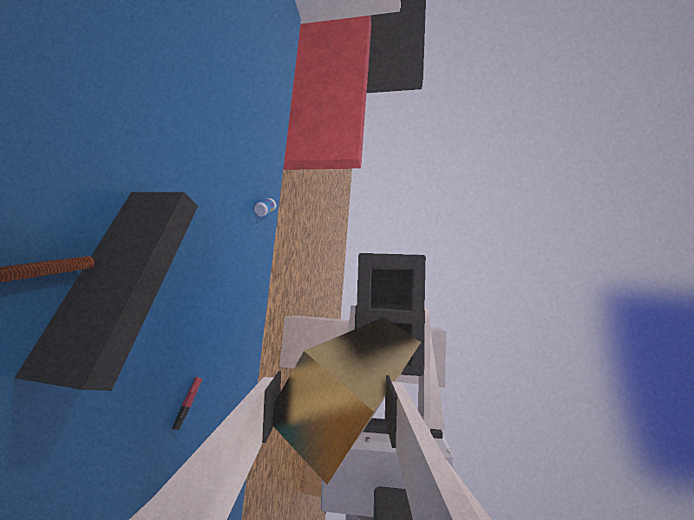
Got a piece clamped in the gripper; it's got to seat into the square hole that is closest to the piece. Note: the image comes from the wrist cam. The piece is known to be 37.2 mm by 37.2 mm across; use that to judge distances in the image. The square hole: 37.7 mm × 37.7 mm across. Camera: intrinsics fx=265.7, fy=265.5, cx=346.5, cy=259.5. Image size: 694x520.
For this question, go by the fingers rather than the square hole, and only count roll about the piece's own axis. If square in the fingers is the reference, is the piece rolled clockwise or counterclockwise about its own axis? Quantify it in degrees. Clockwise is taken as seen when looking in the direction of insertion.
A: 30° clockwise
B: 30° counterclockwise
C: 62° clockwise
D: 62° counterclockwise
A
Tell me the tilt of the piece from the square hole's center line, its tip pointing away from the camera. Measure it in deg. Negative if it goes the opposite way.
8
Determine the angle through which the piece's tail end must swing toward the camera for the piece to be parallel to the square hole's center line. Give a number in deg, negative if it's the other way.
-8
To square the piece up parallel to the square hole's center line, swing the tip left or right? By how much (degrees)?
17° left
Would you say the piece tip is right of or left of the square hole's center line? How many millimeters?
0.2 mm right
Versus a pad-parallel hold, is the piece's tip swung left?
No
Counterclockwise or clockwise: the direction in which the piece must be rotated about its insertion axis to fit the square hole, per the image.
counterclockwise
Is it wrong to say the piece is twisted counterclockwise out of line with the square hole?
Yes
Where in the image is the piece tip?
(391, 346)
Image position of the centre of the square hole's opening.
(390, 343)
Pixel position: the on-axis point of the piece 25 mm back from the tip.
(383, 353)
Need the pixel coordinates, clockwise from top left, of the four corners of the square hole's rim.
(370, 322), (411, 324), (410, 366), (368, 363)
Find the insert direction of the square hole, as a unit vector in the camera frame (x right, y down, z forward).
[0.08, 0.05, 1.00]
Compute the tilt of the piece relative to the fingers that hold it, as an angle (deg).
23
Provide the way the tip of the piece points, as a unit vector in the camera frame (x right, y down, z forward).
[0.39, 0.09, 0.92]
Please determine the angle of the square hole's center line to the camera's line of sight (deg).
15
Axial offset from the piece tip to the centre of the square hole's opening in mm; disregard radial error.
Unclear at this size: roughly 3 to 30 mm. A closer look would settle it.
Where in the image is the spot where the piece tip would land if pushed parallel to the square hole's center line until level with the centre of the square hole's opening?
(390, 343)
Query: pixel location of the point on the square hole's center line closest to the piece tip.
(390, 346)
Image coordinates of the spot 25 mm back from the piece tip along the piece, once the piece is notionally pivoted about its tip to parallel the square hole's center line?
(393, 355)
